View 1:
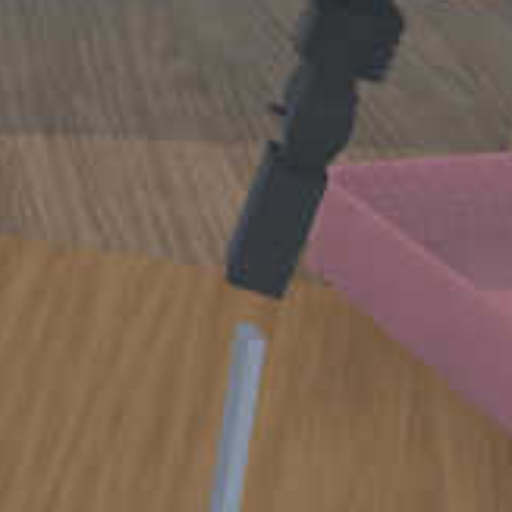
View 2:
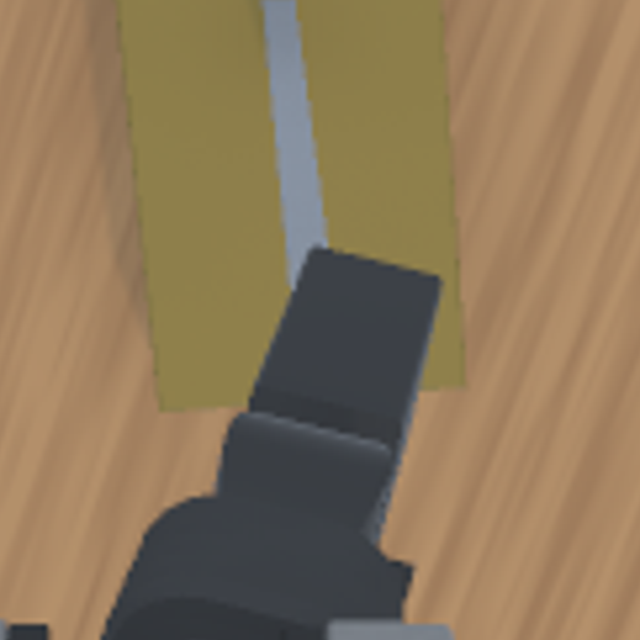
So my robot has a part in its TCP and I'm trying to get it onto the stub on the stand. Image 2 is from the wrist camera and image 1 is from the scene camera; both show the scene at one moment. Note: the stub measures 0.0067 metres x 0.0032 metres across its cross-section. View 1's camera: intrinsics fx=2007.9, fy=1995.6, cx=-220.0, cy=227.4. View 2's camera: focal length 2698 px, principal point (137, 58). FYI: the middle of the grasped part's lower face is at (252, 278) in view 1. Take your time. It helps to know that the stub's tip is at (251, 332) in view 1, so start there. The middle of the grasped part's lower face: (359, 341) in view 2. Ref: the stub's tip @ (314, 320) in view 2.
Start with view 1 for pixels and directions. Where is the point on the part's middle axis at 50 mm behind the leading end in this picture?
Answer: (354, 14)

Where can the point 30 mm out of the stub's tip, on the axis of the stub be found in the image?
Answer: (275, 178)

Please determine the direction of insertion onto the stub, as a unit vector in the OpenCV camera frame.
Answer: [-0.04, 0.91, 0.41]

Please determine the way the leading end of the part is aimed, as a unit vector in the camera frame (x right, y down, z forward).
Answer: [-0.24, 0.88, 0.40]

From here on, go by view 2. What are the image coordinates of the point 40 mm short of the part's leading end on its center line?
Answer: (263, 630)

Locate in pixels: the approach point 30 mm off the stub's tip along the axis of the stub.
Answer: (336, 512)

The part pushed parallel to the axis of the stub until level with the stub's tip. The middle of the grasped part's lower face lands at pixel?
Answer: (348, 268)

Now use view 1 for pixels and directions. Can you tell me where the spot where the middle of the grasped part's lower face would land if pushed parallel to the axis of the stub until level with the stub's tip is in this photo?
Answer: (242, 342)

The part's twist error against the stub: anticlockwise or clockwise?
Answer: The twist error is clockwise.

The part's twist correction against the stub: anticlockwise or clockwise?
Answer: The twist correction is anticlockwise.

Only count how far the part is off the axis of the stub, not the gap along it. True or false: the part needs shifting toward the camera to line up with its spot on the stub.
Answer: False

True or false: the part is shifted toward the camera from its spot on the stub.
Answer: True

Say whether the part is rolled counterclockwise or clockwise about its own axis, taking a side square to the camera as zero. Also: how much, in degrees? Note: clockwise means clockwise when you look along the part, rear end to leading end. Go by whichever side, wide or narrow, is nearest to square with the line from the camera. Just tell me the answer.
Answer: counterclockwise, 11°

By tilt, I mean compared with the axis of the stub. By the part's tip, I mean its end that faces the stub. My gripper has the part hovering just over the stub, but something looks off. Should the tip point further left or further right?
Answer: Further right.

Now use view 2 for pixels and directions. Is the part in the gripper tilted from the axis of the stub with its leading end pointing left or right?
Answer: right

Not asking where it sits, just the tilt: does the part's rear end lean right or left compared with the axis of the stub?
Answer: left
